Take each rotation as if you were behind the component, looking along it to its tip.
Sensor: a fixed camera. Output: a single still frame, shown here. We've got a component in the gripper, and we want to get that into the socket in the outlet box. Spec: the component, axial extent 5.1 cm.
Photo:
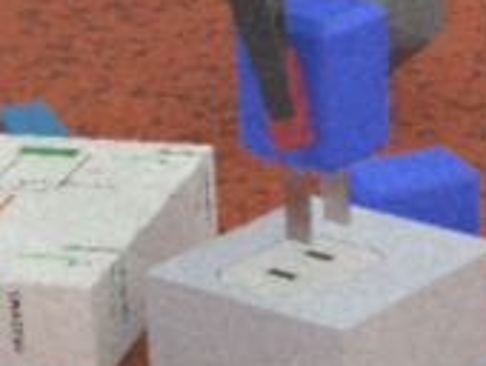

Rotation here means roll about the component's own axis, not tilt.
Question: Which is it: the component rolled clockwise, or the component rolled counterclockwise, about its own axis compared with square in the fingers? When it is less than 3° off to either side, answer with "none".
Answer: Clockwise
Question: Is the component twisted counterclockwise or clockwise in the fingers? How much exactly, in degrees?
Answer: 27° clockwise
